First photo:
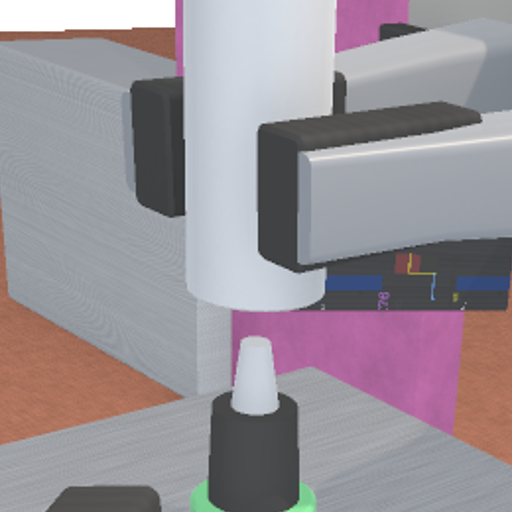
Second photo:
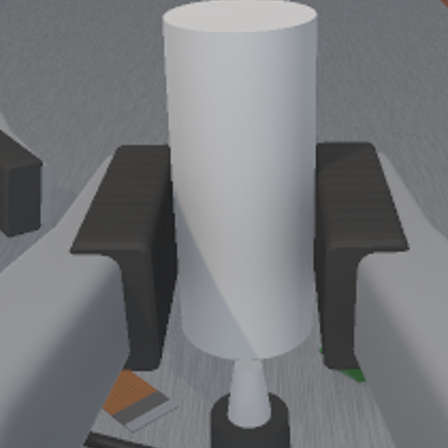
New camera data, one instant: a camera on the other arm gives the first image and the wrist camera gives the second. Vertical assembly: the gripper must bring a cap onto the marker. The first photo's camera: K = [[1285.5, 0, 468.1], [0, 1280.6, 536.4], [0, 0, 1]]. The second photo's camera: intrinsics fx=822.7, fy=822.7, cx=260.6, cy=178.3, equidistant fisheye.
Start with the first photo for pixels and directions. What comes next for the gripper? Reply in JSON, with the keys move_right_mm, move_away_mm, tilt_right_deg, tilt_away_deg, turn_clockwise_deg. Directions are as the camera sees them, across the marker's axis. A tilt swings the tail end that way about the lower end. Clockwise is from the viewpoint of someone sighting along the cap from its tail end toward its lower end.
{"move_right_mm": 0.1, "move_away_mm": -0.1, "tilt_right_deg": 0, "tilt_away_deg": 0, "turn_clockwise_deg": 0}
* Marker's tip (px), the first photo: (255, 341)
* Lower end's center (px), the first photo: (256, 289)
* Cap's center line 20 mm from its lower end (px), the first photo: (258, 121)
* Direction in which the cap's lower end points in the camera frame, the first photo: [-0.09, 0.87, 0.48]
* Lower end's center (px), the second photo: (247, 323)
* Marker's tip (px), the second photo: (247, 364)
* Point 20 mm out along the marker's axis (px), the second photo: (243, 230)
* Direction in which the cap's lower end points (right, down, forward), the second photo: [0.02, 0.91, 0.41]
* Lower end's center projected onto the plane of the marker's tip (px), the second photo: (248, 364)
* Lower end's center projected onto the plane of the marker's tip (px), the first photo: (255, 341)
